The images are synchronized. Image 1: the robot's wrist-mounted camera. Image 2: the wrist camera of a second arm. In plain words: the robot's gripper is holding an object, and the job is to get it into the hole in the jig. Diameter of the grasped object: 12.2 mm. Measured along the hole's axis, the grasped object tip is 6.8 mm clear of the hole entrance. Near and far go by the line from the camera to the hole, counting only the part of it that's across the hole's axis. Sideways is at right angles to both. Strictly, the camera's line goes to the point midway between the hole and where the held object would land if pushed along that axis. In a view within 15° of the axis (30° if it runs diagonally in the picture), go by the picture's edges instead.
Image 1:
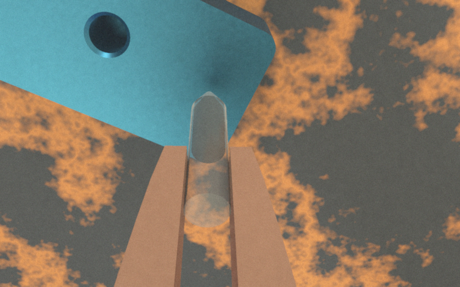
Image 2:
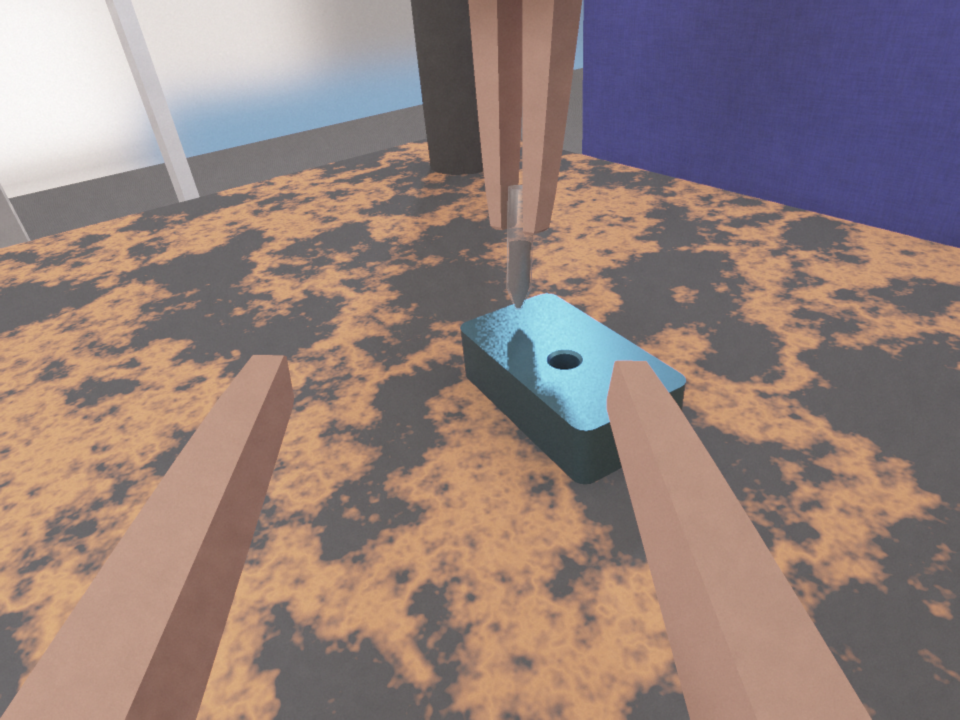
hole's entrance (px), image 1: x=107, y=35
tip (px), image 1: x=209, y=95
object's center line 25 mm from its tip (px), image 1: x=208, y=134
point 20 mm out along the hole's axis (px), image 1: x=91, y=49
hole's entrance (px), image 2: x=564, y=359
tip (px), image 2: x=518, y=309
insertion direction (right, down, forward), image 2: [0.08, 0.83, 0.55]
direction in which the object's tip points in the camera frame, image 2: [0.00, 0.91, 0.42]
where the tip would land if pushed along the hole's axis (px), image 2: x=519, y=320
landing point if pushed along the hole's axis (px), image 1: x=209, y=88
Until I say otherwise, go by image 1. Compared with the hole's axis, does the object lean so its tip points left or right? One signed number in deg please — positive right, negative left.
-6
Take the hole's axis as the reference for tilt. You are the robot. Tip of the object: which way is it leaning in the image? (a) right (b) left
b
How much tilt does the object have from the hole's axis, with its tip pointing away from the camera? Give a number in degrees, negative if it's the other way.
-8
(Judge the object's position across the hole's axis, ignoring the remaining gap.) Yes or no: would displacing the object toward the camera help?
Yes
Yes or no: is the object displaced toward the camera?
No
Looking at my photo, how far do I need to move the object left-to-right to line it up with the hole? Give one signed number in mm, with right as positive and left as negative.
-42 mm
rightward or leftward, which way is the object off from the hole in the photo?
rightward
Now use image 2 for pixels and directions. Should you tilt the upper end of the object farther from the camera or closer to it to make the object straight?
closer
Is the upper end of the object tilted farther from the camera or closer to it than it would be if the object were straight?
farther
